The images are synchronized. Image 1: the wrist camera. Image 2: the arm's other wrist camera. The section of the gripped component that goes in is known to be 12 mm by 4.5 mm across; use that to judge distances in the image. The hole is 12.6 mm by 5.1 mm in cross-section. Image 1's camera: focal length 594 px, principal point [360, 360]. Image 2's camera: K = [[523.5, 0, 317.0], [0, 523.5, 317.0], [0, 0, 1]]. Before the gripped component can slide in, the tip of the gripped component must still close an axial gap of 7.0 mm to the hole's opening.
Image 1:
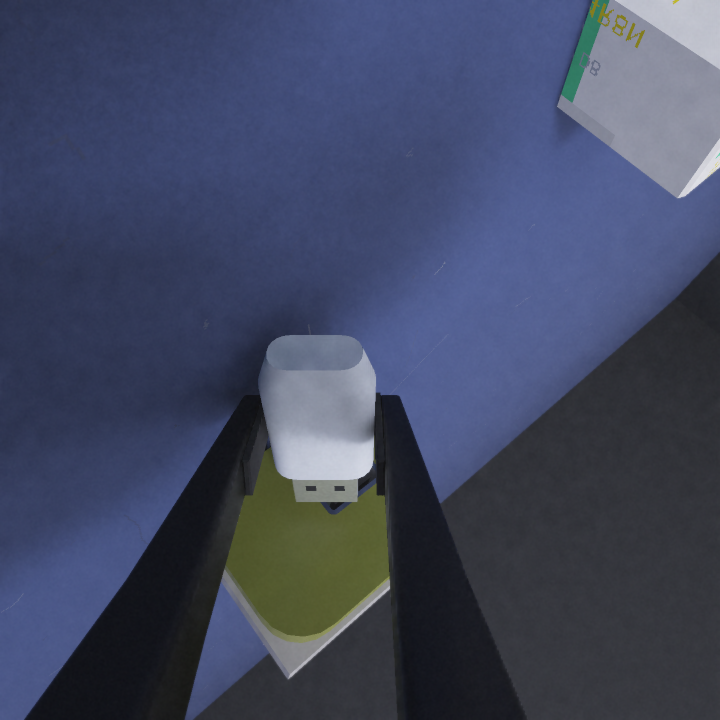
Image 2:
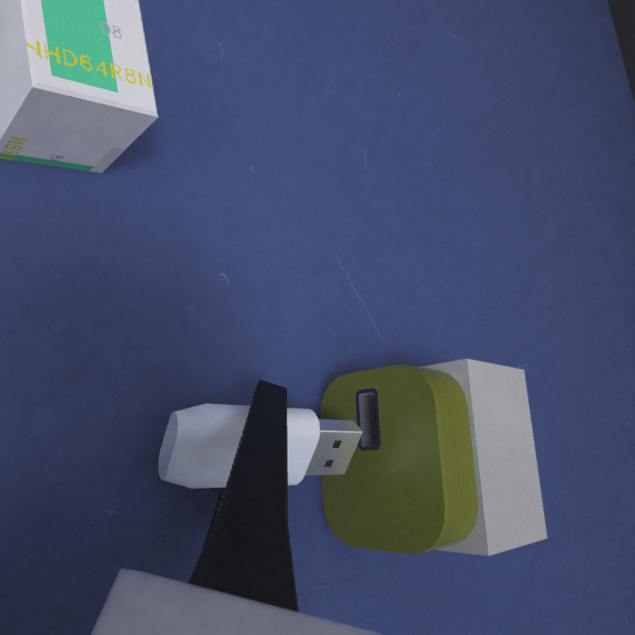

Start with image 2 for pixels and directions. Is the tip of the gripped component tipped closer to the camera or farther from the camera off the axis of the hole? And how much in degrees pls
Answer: 12° closer

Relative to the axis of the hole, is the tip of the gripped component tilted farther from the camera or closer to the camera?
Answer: Closer

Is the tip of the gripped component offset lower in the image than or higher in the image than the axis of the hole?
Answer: Lower

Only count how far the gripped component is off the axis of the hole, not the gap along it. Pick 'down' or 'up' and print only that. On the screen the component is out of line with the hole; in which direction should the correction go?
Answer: up

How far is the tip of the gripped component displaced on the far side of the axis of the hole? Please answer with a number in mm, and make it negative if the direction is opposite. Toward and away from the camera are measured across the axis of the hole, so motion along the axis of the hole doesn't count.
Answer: 0

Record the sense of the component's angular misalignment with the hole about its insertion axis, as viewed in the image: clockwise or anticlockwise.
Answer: clockwise
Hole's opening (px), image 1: [349, 483]
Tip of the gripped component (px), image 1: [327, 492]
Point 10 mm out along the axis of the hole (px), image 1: [354, 467]
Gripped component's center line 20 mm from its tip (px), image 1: [322, 435]
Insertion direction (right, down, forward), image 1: [-0.12, 0.50, 0.86]
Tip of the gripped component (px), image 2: [349, 447]
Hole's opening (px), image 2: [367, 419]
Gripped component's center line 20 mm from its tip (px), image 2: [270, 446]
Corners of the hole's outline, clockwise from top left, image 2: [358, 394], [374, 391], [377, 445], [361, 446]
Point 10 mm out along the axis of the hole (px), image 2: [338, 418]
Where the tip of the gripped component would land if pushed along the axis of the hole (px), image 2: [369, 447]
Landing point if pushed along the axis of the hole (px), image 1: [324, 502]
